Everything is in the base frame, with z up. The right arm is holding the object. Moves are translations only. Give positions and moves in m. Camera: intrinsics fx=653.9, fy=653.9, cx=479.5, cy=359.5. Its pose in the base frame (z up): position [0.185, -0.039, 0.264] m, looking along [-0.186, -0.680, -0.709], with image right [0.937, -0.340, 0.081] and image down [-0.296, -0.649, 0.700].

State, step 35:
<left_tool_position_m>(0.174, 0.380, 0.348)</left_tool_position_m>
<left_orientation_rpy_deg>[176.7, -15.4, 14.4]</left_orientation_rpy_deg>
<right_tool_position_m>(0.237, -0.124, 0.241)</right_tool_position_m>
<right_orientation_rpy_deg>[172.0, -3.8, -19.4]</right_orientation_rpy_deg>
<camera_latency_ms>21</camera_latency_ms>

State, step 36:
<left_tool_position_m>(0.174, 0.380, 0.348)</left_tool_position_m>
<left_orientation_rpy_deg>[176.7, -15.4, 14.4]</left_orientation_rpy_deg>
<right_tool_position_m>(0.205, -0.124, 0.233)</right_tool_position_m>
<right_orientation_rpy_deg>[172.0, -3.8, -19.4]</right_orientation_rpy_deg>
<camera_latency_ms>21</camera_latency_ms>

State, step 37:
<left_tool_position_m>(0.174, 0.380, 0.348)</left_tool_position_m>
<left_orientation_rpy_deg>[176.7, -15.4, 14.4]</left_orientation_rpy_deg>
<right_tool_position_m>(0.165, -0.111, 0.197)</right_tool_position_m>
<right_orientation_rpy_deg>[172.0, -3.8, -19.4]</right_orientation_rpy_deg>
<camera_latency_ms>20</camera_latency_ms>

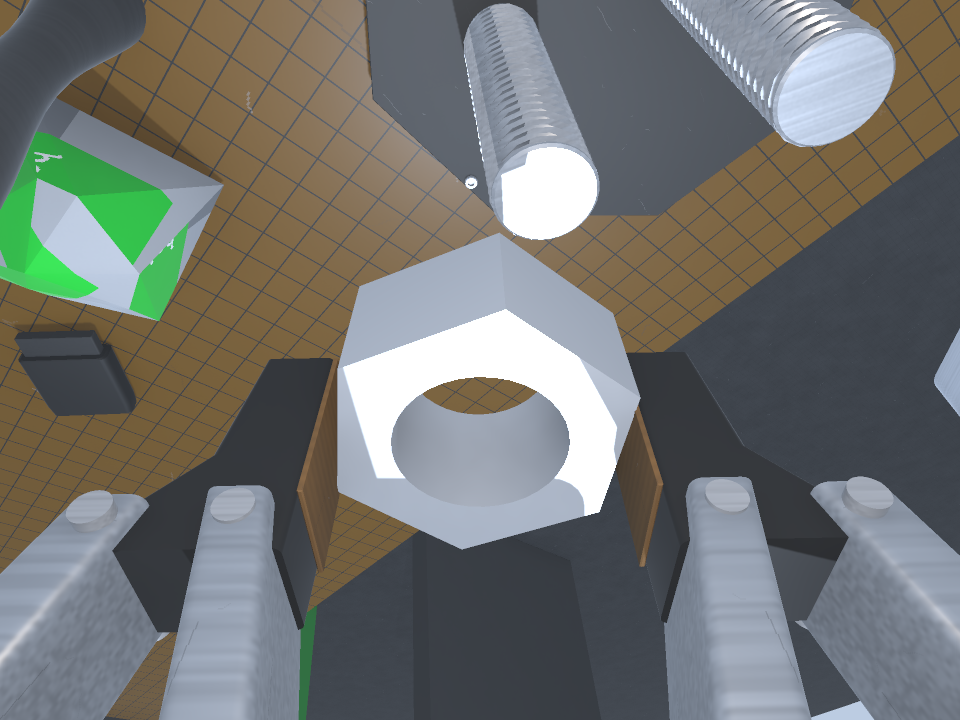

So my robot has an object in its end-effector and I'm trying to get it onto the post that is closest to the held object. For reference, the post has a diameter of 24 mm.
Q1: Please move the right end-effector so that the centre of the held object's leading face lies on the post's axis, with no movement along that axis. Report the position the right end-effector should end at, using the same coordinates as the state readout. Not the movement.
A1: (0.182, -0.116, 0.197)
